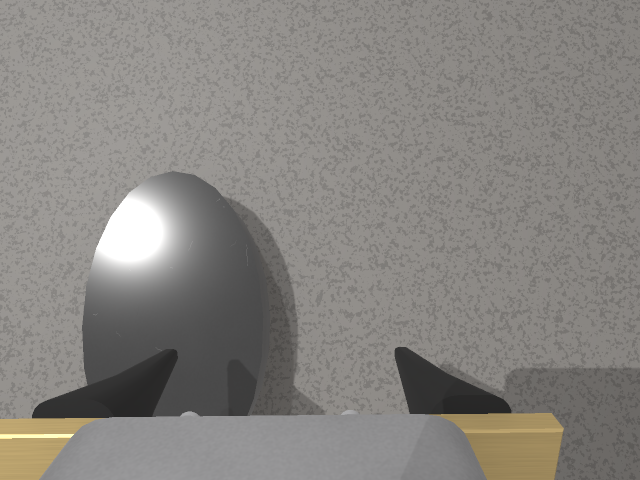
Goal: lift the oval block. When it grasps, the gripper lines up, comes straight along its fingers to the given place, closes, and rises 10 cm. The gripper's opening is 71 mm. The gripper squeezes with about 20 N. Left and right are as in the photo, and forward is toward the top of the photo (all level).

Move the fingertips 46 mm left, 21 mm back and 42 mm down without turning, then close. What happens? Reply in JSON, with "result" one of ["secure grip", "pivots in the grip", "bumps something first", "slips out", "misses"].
{"result": "secure grip"}

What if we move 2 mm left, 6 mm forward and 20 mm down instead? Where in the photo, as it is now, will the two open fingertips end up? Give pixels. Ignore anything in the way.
[191, 332] and [380, 331]
